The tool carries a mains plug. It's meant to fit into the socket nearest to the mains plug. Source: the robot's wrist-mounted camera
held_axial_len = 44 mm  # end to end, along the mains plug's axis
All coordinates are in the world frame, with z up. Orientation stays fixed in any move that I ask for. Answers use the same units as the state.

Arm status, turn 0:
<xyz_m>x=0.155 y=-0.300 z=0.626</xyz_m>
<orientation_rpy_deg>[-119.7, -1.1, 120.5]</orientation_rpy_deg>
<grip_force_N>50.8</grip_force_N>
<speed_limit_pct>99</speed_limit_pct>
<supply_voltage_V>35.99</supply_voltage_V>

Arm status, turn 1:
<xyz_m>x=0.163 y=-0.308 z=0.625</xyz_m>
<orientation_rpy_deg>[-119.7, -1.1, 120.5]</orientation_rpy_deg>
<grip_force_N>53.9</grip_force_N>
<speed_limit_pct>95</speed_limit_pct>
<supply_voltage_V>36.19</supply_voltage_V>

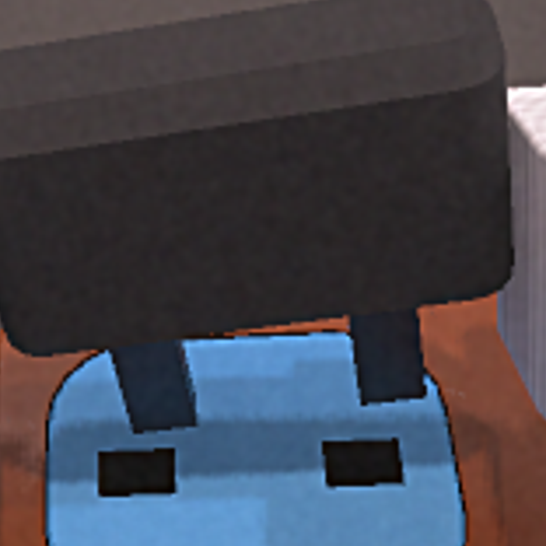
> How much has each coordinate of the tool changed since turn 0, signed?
x=0.008 y=-0.008 z=-0.001
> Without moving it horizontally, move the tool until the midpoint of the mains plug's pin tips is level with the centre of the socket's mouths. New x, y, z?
x=0.163 y=-0.308 z=0.620
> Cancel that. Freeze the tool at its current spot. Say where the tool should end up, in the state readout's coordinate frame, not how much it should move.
x=0.163 y=-0.308 z=0.625
